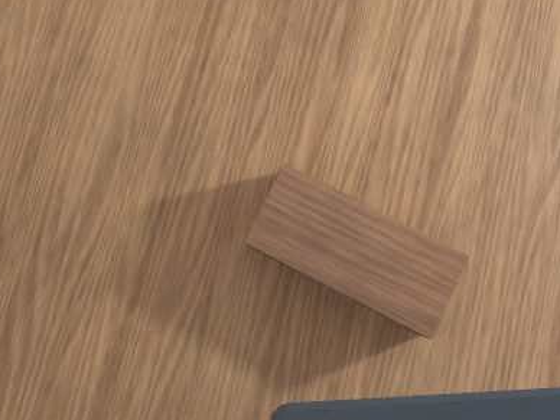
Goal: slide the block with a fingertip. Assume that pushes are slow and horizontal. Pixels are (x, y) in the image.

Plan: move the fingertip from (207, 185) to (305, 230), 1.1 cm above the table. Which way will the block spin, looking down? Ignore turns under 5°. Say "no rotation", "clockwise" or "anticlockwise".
no rotation

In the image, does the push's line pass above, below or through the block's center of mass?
Through it

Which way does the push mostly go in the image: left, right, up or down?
right
